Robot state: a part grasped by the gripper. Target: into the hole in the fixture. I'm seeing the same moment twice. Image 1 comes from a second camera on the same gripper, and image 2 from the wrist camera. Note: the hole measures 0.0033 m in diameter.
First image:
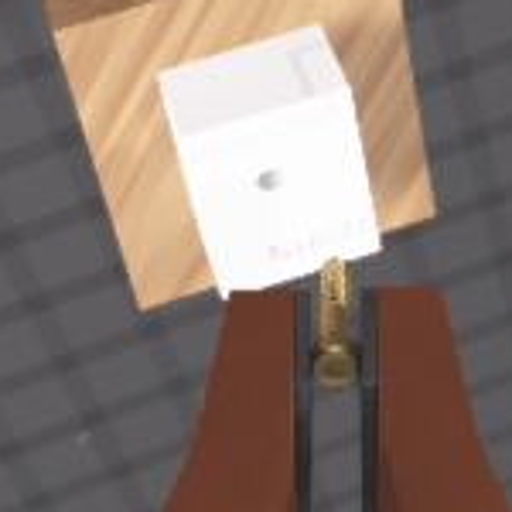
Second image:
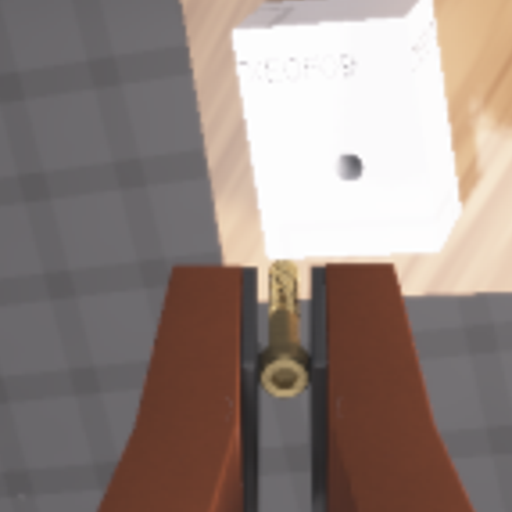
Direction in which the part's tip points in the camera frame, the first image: [-0.01, -0.43, 0.90]
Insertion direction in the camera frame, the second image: [0.27, -0.24, 0.93]
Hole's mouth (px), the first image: (271, 180)
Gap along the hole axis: 19.0 mm
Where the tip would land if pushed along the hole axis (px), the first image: (286, 149)
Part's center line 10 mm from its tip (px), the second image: (284, 332)

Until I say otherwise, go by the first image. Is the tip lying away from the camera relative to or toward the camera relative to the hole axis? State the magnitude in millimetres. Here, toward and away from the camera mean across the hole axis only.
Toward, 3.4 mm

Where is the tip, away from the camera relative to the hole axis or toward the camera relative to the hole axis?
Toward
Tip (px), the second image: (283, 270)
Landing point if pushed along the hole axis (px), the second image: (332, 202)

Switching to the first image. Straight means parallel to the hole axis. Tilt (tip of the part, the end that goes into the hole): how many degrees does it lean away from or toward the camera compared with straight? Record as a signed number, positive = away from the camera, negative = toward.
15.2°
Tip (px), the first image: (335, 268)

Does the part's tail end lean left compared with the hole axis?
Yes

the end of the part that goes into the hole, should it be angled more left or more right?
left
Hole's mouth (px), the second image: (348, 167)
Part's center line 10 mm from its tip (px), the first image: (335, 325)
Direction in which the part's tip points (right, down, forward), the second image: [-0.01, -0.43, 0.90]
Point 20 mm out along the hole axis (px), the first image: (320, 306)
